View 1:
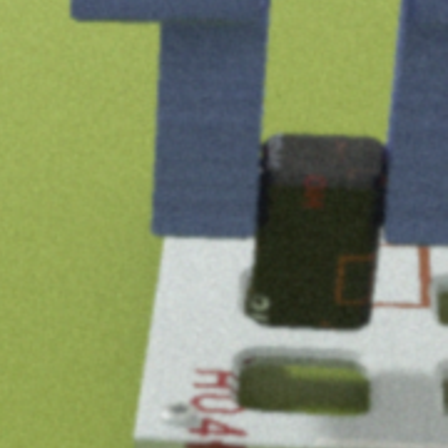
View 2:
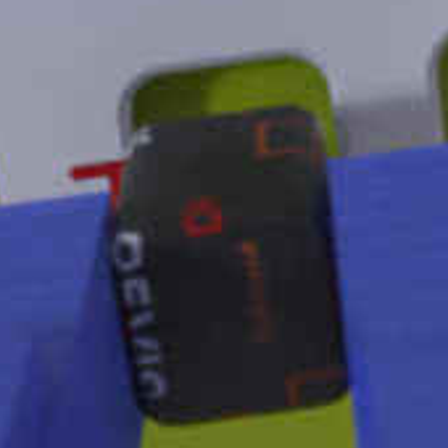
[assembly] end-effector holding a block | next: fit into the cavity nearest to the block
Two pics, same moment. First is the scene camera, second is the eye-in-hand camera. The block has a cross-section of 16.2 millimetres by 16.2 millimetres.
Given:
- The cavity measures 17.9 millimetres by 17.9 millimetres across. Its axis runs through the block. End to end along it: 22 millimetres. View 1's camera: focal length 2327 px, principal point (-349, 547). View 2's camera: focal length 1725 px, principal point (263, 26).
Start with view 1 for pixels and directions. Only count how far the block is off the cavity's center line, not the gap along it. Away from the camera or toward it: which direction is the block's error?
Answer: Away from the camera.
